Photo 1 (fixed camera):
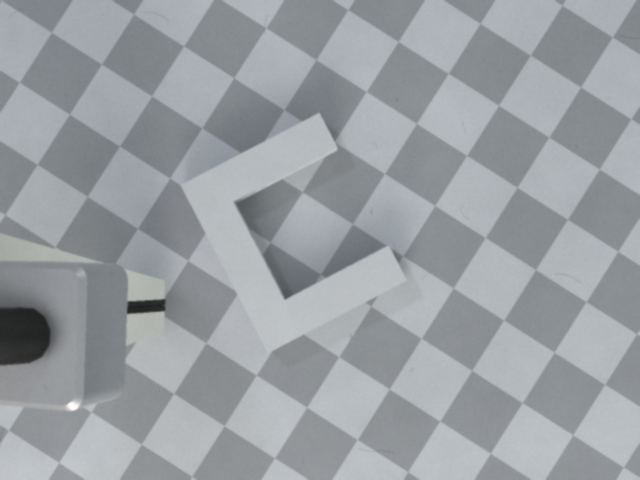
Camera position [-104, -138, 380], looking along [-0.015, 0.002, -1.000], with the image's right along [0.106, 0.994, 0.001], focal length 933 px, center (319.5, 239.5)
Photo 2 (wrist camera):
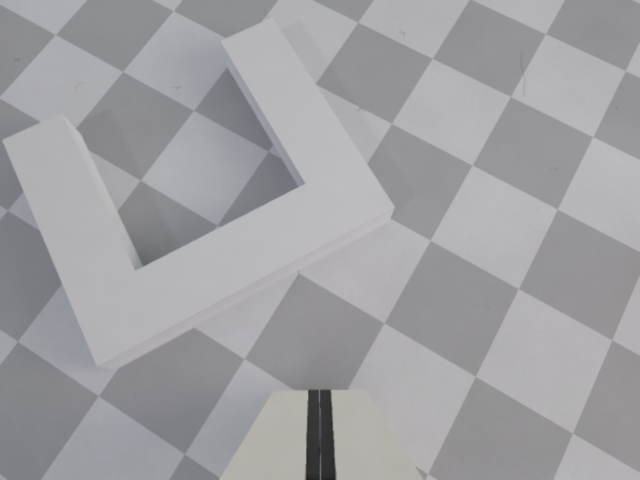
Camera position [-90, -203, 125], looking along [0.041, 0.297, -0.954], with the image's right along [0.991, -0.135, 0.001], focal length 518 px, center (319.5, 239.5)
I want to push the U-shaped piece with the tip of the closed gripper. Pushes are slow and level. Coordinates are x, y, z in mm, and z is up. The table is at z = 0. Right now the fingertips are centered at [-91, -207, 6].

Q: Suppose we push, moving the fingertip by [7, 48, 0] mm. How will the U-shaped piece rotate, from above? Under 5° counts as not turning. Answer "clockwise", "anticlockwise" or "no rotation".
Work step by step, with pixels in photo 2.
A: The push goes from [319, 421] to [321, 212].
In photo 2, it goes mostly up.
The center of mass is at [209, 201].
The push's line passes right of the center of mass.
Pushing up, right of the center of mass, turns it counterclockwise.
Answer: anticlockwise

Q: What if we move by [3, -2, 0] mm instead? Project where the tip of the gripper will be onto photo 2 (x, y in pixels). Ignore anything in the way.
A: [336, 428]

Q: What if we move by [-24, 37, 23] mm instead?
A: [170, 243]
